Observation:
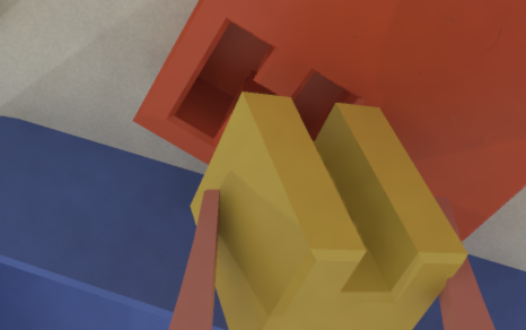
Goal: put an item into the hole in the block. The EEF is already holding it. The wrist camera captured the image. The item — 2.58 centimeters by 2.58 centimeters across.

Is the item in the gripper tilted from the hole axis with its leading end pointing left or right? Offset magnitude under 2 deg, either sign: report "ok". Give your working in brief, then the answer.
Leading end at (281, 153)
30 mm back along its center line: (345, 295)
If it were straight, that would be at (231, 284)
The difference has a component of 110.8 px right
At about 6.97 px/mm, that's 110.8 / 6.97 = 15.9 mm
Its back end leans asin(15.9 / 30) = 32° that way, so its leading end points left
=> left
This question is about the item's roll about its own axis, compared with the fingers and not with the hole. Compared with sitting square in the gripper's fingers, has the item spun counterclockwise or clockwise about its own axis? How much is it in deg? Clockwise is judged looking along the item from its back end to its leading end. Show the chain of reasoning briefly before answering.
Across its leading end, its midline runs from (218, 148) to (340, 158)
Square in the fingers, that would run from (214, 166) to (346, 140)
So it's rolled about 21° clockwise
=> 21 deg clockwise
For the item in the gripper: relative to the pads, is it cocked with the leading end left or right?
left
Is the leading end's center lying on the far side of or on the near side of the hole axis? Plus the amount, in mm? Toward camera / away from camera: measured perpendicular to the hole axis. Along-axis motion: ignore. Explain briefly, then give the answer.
Leading end at (281, 153), hole at (260, 110)
Gap along the axis ≈ 10.7 mm
Pushed straight in, it lands at (295, 116)
Its miss has a component of 8.0 px to the near side
Scale that way ≈ 4.21 px/mm
Offset = 8.0 / 4.21 = 1.9 mm
=> 1.9 mm to the near side
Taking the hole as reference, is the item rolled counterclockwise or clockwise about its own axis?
counterclockwise
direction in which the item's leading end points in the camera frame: [-0.26, -0.64, 0.72]
